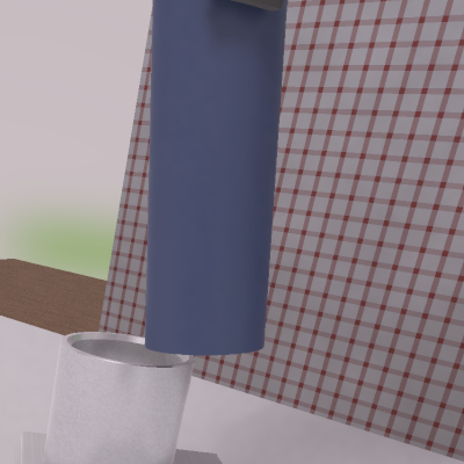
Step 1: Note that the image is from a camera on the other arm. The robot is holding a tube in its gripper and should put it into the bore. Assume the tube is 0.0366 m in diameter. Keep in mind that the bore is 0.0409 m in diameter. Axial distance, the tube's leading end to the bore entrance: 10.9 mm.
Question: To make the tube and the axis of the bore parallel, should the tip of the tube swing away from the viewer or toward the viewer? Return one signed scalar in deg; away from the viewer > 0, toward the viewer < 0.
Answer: 3
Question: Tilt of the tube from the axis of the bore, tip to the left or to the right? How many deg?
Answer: 9° right
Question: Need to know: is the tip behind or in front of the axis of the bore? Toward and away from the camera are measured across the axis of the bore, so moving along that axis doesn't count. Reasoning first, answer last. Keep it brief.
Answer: Tip at [203, 345], bore at [127, 347]
Gap along the axis ≈ 10.9 mm
Pushed straight in, it lands at [196, 378]
Its miss has a component of 18.9 px toward the viewer
Scale that way ≈ 0.65 px/mm
Offset = 18.9 / 0.65 = 29.1 mm
Answer: in front
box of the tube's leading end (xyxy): [144, 337, 263, 355]
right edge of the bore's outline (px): [183, 356]
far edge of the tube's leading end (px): [202, 337]
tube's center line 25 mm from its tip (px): [206, 266]
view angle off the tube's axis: 81°
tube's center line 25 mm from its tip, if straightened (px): [220, 267]
